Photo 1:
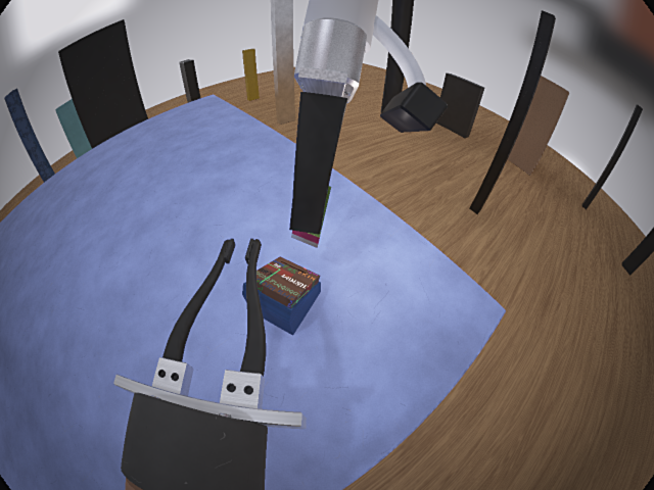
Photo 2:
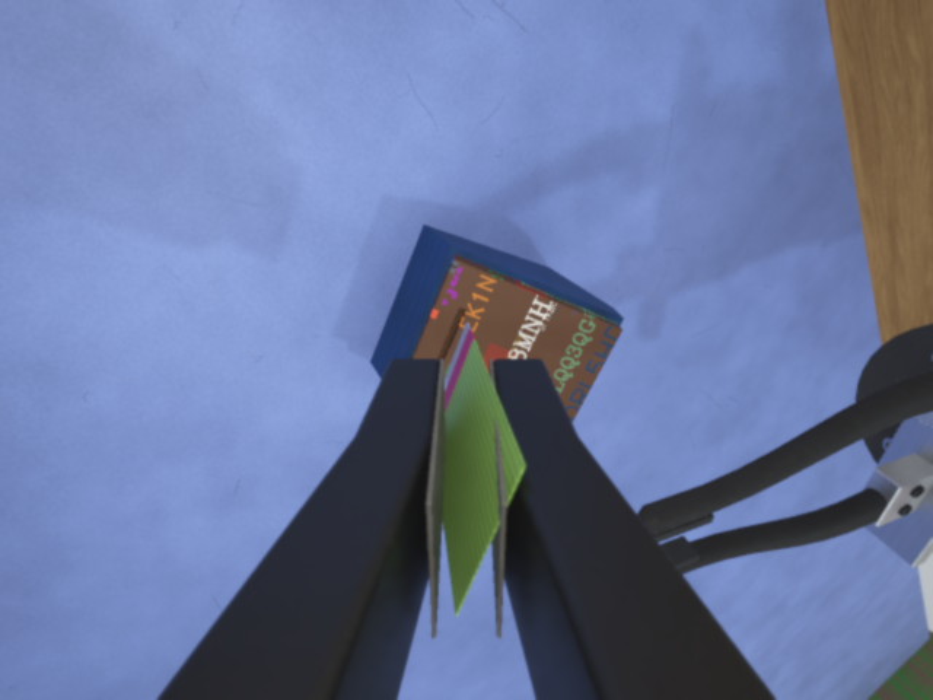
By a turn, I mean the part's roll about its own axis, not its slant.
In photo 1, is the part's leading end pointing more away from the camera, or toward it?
away
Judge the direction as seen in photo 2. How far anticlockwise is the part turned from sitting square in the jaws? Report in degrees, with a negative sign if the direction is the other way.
-20
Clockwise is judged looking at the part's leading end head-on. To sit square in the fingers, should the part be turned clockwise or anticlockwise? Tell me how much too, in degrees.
20 deg clockwise
